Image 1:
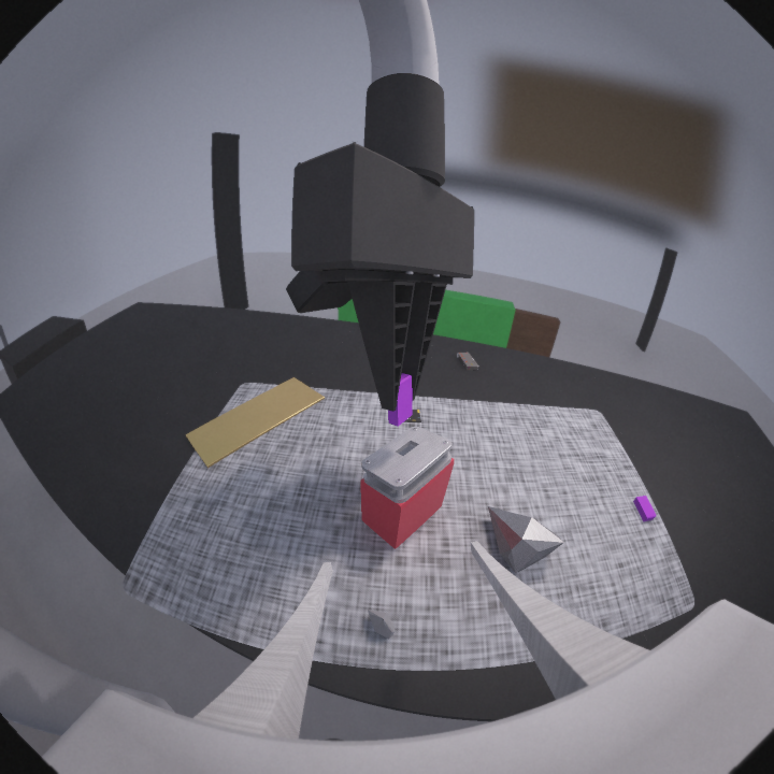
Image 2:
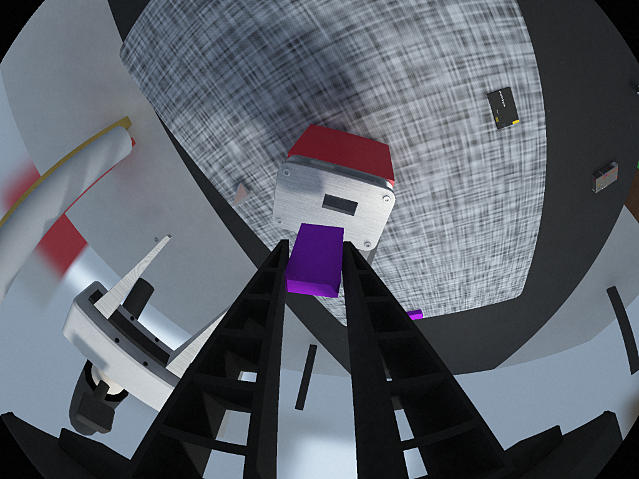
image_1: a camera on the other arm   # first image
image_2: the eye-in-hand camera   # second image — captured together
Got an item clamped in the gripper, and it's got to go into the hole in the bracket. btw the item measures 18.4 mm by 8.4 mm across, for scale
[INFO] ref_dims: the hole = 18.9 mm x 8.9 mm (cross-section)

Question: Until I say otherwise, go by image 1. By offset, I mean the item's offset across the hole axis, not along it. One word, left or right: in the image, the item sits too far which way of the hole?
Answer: left
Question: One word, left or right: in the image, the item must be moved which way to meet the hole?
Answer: right
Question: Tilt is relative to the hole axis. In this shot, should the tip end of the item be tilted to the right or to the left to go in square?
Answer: It should be tilted to the right.
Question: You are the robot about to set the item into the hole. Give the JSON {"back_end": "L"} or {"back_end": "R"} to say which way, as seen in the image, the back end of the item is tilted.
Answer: {"back_end": "R"}
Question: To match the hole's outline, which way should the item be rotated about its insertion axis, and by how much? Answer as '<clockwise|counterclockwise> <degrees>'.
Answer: clockwise 9
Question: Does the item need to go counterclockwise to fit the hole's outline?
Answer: No
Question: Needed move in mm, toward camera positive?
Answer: -4.3 mm
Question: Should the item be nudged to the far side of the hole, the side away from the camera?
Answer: Yes
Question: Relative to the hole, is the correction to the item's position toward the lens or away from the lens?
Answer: Away from the lens
